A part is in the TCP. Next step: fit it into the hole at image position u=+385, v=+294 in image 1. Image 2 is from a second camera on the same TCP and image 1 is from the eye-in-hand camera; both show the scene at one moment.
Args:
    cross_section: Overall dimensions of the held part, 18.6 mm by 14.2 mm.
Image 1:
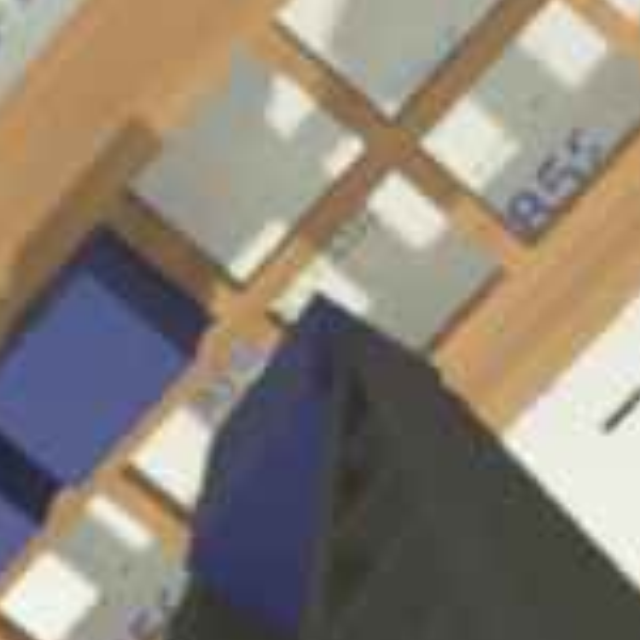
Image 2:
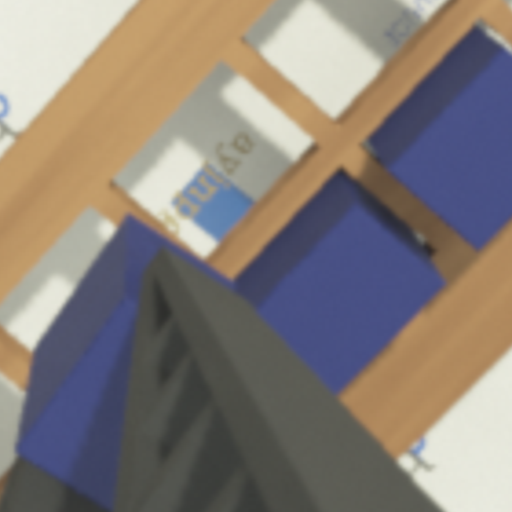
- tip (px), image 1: (323, 405)
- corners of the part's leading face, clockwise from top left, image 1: (316, 287), (441, 368), (330, 520), (207, 442)
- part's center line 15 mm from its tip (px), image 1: (322, 462)
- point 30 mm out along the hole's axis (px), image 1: (392, 392)
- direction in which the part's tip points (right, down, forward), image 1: [0.02, -0.27, 0.96]
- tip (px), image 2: (133, 312)
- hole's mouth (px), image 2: (84, 307)
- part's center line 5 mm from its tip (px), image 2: (133, 328)
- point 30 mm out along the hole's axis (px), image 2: (74, 397)
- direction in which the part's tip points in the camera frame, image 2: [0.02, -0.27, 0.96]
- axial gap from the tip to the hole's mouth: 18.5 mm
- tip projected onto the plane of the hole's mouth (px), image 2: (134, 265)
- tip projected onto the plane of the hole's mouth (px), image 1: (326, 344)
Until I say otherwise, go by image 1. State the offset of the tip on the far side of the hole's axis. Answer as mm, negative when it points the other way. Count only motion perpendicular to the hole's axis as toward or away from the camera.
5.4
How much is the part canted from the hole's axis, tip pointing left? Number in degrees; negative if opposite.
0.3
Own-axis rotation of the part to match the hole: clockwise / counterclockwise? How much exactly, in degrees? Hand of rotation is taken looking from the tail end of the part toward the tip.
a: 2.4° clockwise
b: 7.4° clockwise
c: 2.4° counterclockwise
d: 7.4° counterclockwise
b
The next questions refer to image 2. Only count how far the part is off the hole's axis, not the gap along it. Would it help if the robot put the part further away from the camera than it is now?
Yes
